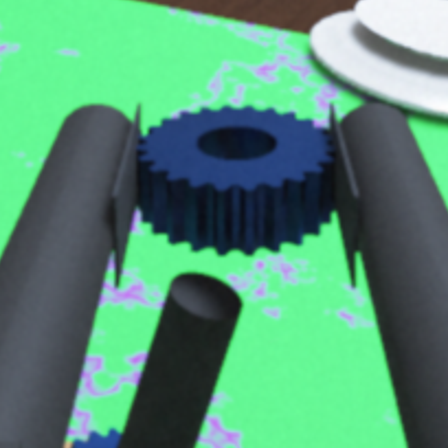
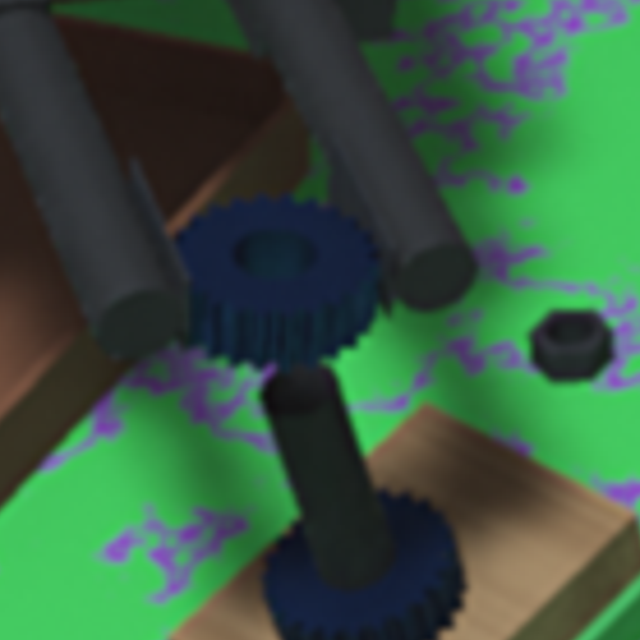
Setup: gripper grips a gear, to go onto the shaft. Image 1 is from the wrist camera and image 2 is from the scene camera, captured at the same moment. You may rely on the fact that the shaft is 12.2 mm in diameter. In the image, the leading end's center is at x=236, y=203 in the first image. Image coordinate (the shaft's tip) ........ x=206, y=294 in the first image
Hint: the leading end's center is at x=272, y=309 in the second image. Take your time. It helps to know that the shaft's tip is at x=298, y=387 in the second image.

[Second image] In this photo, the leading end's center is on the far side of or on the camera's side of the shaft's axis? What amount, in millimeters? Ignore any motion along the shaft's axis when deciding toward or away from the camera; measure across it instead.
0.1 mm to the far side
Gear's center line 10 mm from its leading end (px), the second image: x=275, y=254
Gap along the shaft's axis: 16.1 mm
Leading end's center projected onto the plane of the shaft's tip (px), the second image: x=298, y=387
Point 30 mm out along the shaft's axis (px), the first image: x=263, y=121
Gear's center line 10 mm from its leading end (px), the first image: x=236, y=142
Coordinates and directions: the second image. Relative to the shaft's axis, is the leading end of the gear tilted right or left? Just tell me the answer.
Left
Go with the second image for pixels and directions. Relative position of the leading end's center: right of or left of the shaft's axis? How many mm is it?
0.0 mm
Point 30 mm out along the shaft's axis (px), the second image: x=249, y=241
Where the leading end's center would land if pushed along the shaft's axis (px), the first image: x=206, y=294
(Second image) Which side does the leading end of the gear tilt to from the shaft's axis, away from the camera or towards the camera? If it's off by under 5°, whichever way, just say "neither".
neither
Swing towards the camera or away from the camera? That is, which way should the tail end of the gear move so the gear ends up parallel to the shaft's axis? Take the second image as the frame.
Towards
